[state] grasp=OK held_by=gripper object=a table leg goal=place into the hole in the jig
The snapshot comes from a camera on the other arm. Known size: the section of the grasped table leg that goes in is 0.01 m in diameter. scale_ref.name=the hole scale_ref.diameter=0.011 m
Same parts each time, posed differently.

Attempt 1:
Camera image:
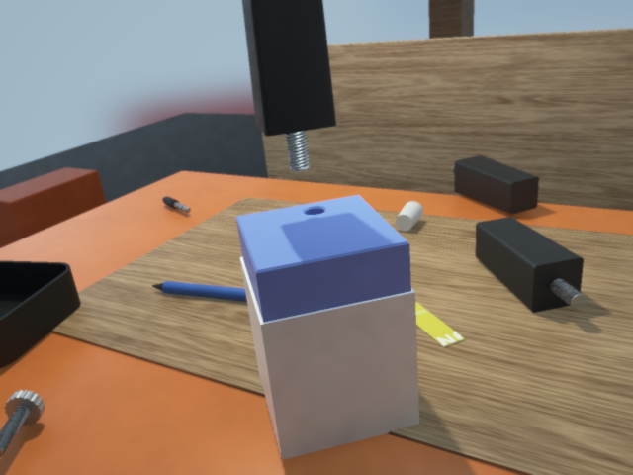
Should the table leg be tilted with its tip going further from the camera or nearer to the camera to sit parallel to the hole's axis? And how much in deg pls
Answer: 0 deg
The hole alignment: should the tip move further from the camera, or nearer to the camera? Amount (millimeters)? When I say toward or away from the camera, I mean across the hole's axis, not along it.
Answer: 1 mm further
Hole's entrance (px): (314, 210)
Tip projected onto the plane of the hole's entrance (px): (304, 211)
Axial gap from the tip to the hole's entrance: 23 mm

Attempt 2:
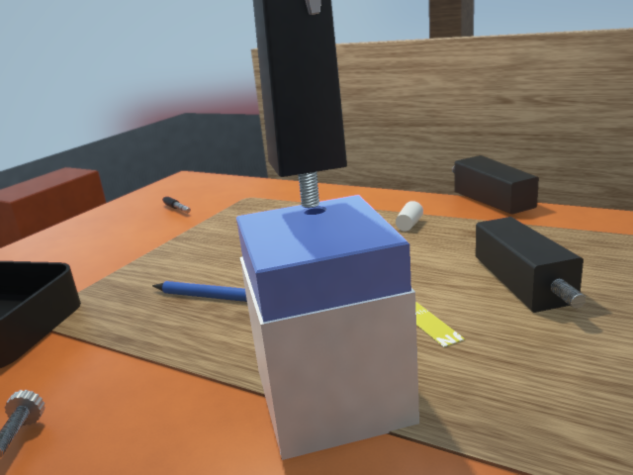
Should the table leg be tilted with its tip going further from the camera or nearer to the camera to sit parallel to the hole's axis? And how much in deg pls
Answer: 0 deg
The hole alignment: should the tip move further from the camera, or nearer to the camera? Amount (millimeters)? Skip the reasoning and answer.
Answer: 1 mm nearer
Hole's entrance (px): (314, 210)
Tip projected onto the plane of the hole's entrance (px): (310, 209)
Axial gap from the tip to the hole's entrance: 3 mm

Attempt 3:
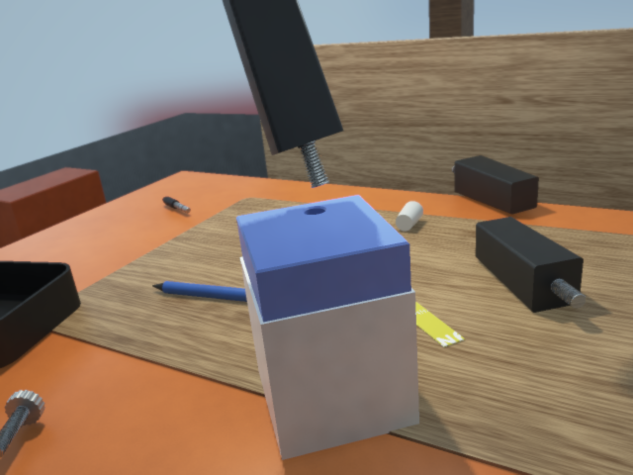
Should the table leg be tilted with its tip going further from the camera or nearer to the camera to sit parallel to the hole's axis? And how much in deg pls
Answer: 13 deg further
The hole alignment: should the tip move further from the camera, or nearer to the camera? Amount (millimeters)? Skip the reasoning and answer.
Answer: 2 mm nearer
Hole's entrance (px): (314, 210)
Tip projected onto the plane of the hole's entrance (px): (322, 207)
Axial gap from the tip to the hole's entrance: 12 mm

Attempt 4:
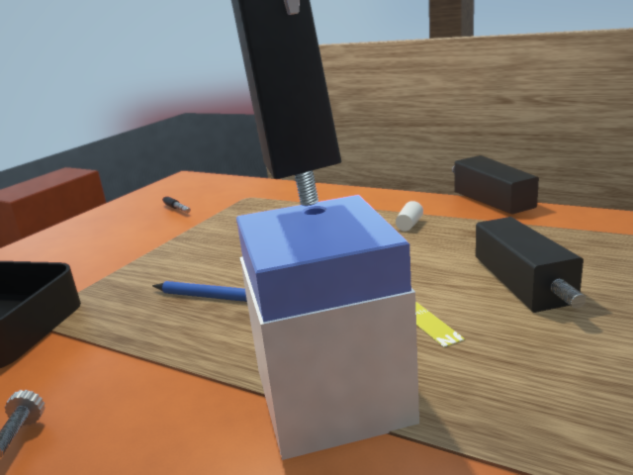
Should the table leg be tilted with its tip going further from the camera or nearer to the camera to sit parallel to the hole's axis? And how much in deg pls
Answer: 2 deg nearer
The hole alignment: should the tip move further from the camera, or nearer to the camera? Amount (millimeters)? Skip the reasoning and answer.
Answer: 1 mm nearer
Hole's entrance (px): (314, 210)
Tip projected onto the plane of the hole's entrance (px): (310, 209)
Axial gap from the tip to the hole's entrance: 4 mm

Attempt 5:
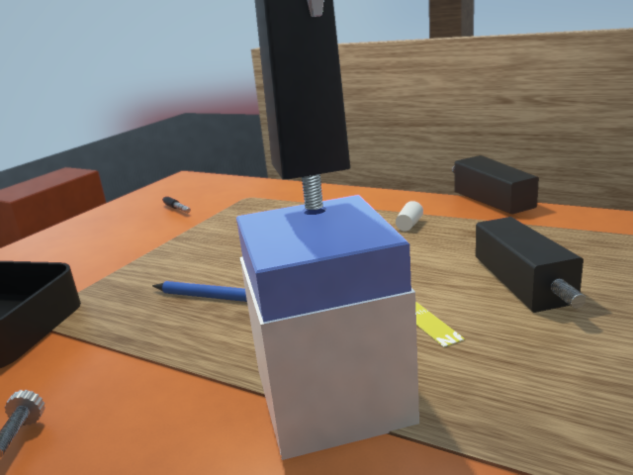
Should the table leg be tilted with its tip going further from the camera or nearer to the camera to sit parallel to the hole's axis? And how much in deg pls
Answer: 0 deg
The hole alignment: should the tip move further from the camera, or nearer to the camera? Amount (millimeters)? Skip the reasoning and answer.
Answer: 0 mm
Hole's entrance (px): (314, 210)
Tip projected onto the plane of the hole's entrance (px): (314, 210)
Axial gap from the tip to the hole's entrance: 2 mm

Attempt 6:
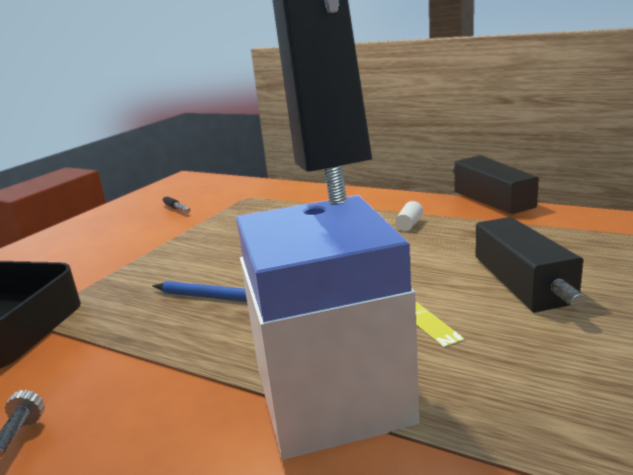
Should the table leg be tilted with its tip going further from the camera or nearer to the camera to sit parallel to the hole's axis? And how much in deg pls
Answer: 6 deg further
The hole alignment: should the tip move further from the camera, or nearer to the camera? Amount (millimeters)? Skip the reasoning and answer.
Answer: 7 mm nearer
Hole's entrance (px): (314, 210)
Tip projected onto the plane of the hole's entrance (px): (338, 203)
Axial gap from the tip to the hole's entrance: 1 mm

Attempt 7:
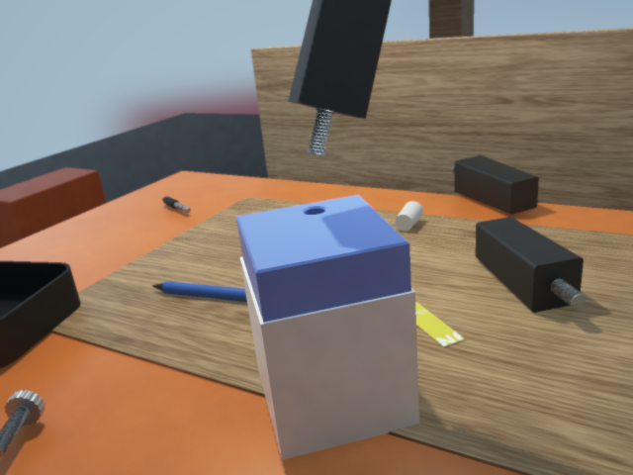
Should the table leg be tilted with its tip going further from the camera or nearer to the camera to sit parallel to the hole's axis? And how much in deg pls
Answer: 11 deg further
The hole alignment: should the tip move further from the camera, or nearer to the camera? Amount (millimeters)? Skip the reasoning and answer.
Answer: 3 mm nearer
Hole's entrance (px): (314, 210)
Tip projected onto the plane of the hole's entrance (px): (320, 207)
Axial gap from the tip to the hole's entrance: 29 mm

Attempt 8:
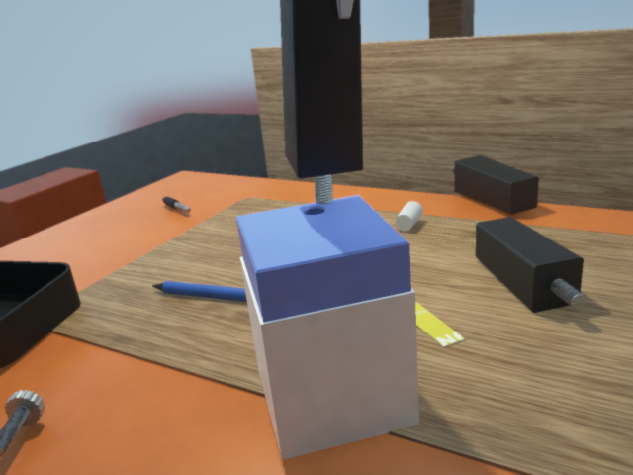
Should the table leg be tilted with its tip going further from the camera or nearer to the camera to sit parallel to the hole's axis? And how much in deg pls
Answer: 7 deg nearer
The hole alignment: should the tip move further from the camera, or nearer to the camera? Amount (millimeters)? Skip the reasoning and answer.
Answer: 12 mm nearer
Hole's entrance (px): (314, 210)
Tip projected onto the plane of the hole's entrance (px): (324, 201)
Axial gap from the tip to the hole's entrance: 1 mm
